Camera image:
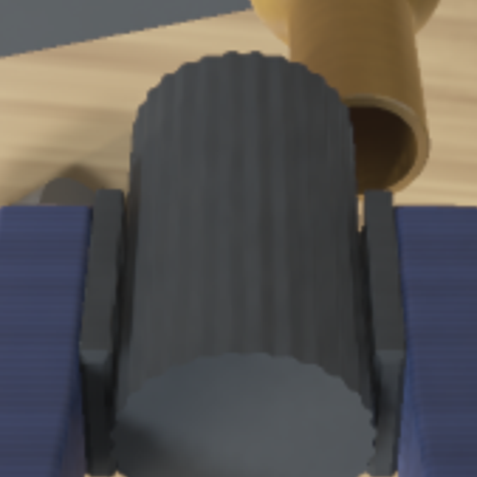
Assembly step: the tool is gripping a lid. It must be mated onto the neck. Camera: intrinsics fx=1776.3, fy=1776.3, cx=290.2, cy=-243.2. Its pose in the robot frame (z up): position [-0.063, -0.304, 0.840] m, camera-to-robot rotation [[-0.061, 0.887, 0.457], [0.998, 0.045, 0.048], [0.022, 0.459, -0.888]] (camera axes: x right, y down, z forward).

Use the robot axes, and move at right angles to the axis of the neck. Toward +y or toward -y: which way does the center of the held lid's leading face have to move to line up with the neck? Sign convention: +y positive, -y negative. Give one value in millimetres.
9.5
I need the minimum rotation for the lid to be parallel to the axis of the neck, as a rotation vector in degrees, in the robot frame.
[0, -4, 0]
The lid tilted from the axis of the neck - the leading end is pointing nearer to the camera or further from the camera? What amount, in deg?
4° nearer
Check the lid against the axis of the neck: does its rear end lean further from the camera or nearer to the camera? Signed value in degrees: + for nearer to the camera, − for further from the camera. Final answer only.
-4
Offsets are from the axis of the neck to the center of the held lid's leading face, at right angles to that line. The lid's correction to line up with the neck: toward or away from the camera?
Away
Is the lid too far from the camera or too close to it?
Too close to the camera, by 2.6 mm.
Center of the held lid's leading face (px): (242, 135)
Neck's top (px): (361, 150)
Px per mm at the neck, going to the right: 12.7
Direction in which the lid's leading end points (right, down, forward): [-0.03, -0.51, 0.86]
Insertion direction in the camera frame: [-0.02, -0.46, 0.89]
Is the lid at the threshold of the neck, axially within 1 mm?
Yes
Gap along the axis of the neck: 0.7 mm
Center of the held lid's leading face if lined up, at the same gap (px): (361, 156)
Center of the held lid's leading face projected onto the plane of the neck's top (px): (242, 129)
